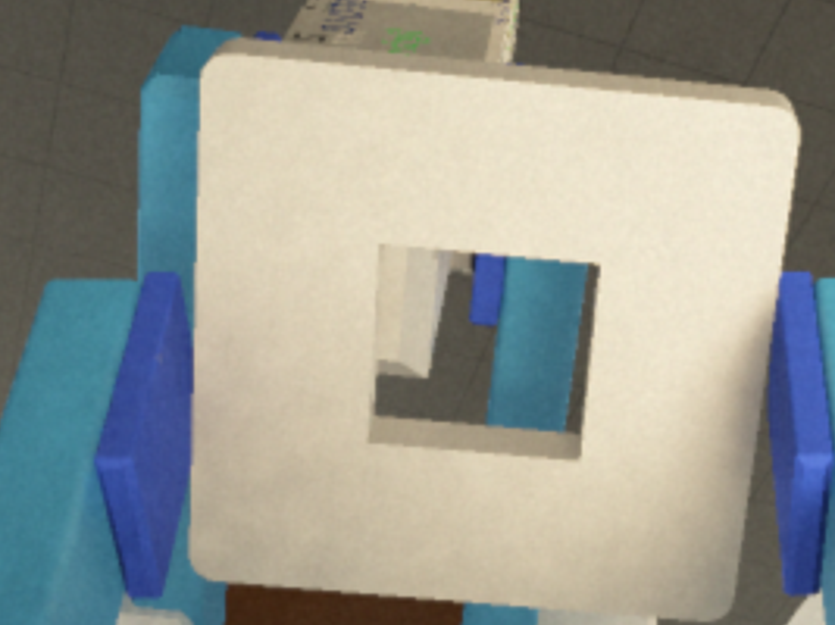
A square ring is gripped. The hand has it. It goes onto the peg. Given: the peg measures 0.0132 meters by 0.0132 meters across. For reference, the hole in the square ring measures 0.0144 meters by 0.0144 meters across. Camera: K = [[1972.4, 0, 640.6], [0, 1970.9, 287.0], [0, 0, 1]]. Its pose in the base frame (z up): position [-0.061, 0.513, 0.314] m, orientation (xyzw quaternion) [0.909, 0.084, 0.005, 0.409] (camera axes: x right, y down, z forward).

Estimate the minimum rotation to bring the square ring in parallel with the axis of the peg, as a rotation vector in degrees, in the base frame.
[0, 0, 0]

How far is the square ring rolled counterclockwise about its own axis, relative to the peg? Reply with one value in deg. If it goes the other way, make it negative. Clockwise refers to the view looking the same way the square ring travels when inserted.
1

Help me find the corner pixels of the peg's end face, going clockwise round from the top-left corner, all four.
[272, 222], [408, 237], [398, 361], [264, 347]

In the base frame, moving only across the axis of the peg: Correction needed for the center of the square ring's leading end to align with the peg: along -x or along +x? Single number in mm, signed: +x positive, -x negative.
-10

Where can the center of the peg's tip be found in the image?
[336, 293]

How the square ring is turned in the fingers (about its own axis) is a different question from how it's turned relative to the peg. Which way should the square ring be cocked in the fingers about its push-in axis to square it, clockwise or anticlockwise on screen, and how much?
anticlockwise, 6°

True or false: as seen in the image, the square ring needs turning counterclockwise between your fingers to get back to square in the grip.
True

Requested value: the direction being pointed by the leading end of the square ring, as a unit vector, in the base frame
[0.00, -0.45, -0.89]

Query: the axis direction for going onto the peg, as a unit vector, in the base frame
[0.00, -0.45, -0.89]

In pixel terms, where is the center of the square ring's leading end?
[485, 330]

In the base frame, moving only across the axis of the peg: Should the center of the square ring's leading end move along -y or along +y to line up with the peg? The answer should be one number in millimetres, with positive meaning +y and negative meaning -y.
0

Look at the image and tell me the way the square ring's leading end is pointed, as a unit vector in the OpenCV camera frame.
[-0.02, -0.37, 0.93]
